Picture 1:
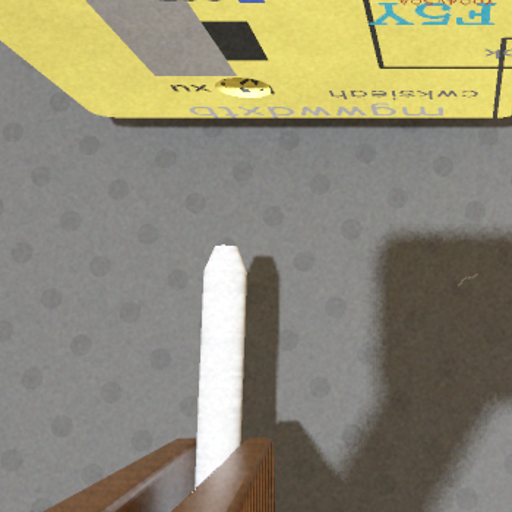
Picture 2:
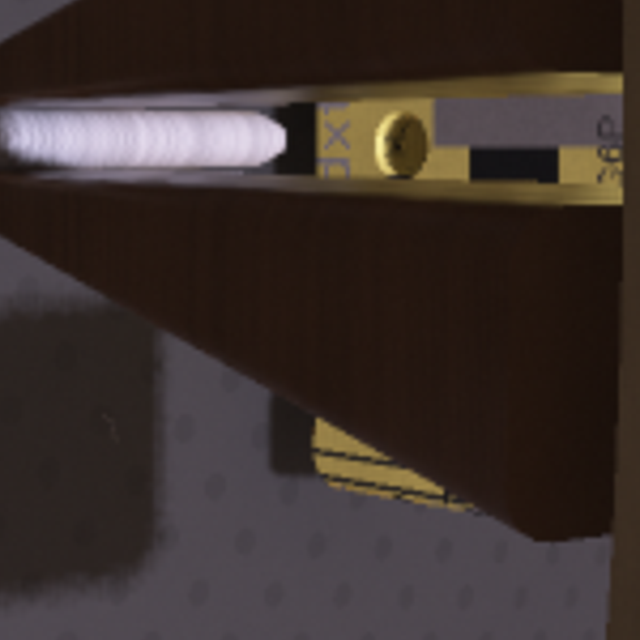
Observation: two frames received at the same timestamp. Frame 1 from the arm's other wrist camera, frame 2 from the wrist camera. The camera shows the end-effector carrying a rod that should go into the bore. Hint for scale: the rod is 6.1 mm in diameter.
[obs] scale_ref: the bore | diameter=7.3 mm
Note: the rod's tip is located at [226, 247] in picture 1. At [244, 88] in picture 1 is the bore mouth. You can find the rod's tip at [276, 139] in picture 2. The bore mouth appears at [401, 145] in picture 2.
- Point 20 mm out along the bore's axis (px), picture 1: [239, 215]
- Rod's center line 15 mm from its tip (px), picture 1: [222, 350]
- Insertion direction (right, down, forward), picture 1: [0.00, -0.99, 0.15]
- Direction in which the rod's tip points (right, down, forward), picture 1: [0.00, -0.99, 0.14]
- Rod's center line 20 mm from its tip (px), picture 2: [141, 139]
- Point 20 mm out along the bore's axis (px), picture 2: [288, 146]
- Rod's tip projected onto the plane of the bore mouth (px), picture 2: [423, 139]
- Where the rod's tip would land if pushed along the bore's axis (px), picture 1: [233, 79]
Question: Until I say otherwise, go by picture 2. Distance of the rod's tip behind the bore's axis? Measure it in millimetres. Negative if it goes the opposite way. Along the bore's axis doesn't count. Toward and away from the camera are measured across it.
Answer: -3.5
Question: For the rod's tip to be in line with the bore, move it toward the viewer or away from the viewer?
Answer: Away
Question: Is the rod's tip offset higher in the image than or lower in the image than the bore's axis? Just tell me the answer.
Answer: Higher
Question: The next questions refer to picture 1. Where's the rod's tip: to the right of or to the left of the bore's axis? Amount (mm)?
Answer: 1.6 mm left
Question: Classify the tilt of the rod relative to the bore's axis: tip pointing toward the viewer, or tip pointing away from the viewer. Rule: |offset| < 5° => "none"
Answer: none
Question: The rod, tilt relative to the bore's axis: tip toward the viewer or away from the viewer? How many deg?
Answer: 0.3° toward
